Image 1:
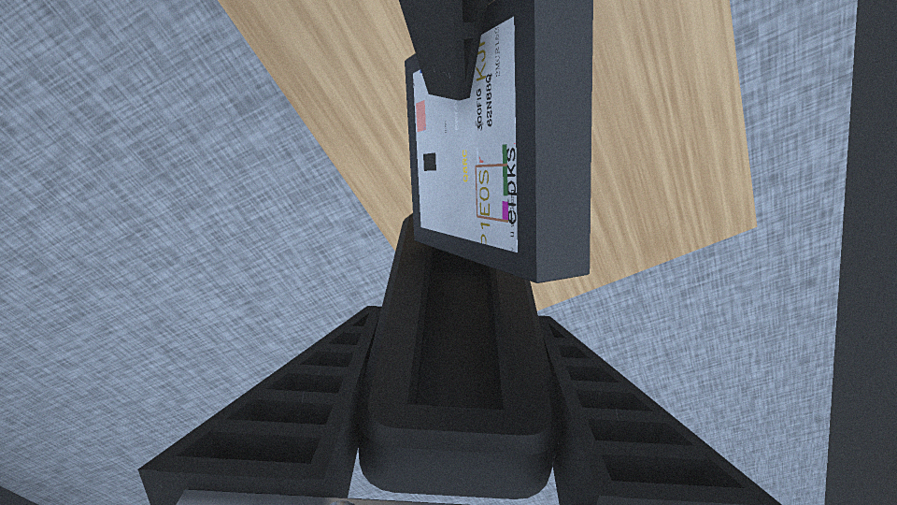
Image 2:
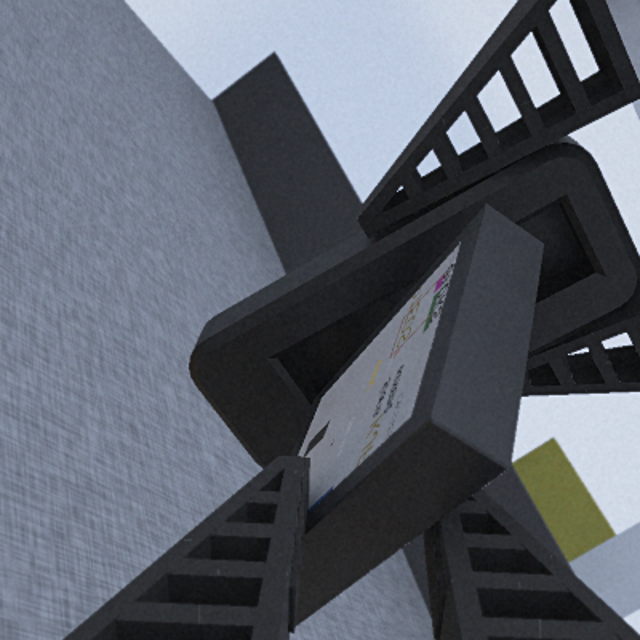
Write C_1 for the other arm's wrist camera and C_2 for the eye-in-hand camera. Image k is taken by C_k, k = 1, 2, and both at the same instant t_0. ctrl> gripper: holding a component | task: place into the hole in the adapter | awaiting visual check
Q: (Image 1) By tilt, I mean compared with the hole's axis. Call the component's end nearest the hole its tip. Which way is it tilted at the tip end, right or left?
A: right
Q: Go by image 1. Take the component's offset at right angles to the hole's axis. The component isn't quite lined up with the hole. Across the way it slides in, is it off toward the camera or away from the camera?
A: away
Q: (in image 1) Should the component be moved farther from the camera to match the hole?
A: No
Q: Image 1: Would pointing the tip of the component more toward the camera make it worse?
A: Yes
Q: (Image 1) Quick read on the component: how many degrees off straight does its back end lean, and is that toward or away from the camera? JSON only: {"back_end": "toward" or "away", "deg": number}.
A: {"back_end": "away", "deg": 19.6}
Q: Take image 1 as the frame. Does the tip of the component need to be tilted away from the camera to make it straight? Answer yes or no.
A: yes
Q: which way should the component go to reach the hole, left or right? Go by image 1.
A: left
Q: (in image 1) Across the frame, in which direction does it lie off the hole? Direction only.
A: right
